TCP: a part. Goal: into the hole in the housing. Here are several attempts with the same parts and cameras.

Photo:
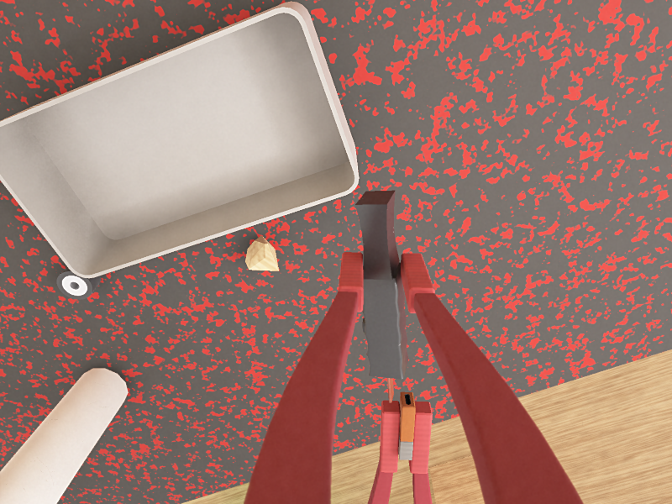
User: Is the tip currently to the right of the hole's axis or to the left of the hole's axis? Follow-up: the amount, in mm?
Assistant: 5.8 mm left
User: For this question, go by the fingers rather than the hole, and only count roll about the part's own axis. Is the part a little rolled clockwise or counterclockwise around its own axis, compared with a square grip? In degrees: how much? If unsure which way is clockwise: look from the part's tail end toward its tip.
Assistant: 14° clockwise
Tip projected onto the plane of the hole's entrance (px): [391, 399]

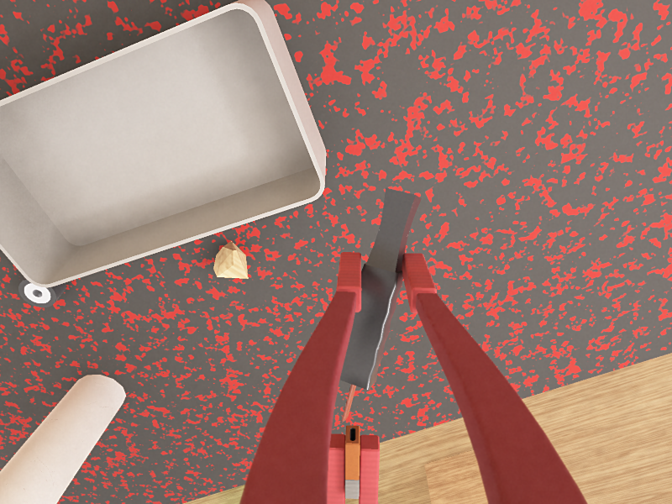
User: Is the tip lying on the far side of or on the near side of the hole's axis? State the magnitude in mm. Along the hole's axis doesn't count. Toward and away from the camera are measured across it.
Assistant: 0.3 mm to the far side
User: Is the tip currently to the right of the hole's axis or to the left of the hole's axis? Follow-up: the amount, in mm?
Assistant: 2.7 mm left
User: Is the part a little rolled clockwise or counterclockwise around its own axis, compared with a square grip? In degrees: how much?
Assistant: 15° clockwise
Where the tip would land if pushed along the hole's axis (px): [344, 433]

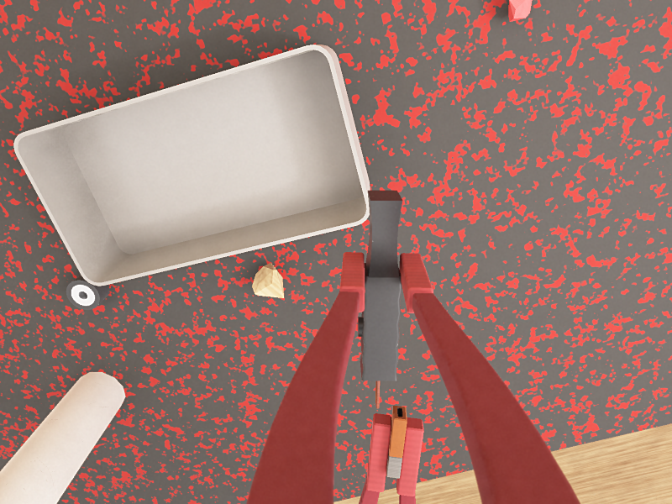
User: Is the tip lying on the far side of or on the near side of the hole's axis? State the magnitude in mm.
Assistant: 2.0 mm to the near side
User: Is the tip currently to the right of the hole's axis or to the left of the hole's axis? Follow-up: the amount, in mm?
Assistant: 8.4 mm left
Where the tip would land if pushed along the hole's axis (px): [376, 411]
